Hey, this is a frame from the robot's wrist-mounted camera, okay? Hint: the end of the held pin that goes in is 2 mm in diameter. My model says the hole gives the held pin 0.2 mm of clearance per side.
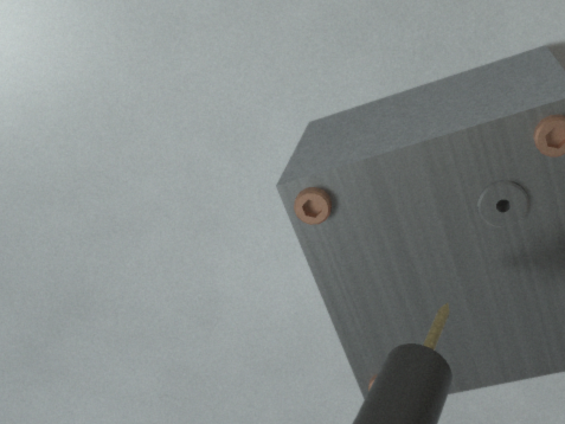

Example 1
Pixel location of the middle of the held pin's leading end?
[447, 303]
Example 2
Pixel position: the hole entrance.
[503, 206]
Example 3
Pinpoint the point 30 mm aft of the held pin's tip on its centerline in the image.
[400, 413]
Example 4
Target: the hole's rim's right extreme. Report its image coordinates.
[510, 204]
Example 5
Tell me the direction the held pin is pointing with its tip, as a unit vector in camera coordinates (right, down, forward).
[0.36, -0.47, 0.80]
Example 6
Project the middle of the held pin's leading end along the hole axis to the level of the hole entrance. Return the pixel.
[446, 270]
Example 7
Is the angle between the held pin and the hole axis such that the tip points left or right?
right
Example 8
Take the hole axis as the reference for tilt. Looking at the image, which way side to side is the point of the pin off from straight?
Right
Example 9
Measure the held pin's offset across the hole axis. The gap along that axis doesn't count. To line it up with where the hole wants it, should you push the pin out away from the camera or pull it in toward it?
Pull in
